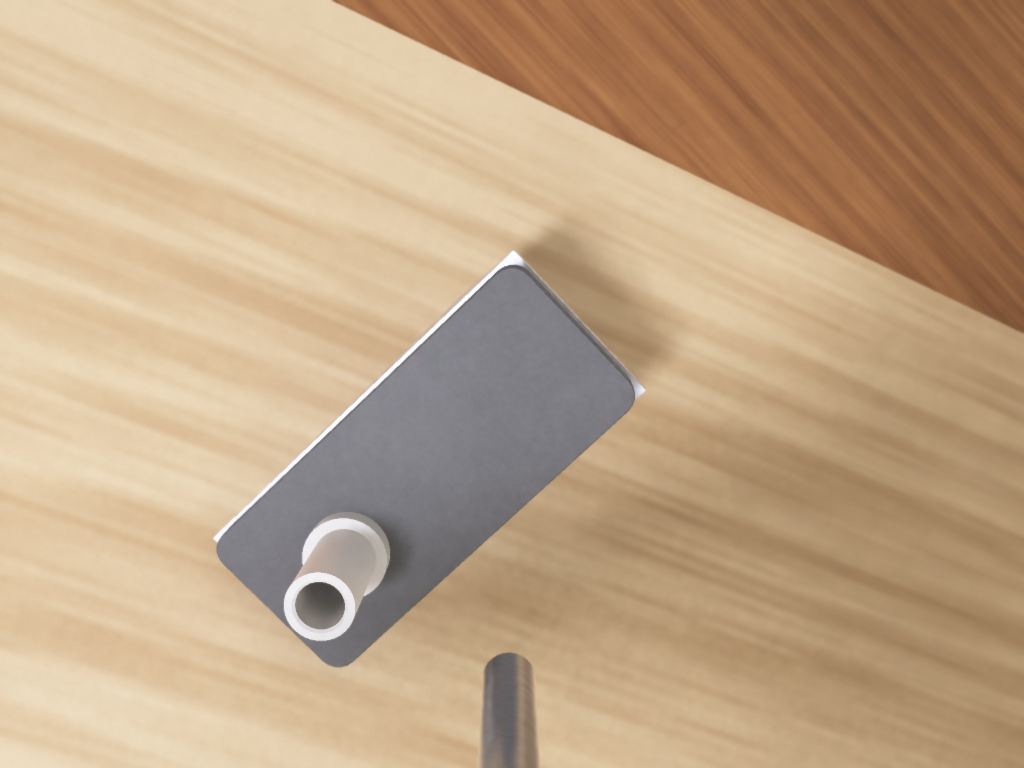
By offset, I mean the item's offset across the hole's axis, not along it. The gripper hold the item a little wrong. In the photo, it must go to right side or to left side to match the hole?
Left side
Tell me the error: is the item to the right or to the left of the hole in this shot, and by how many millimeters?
To the right, 31.3 millimeters
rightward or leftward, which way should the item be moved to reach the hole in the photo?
leftward
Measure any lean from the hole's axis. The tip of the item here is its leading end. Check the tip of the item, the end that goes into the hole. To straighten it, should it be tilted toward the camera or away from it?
Toward the camera
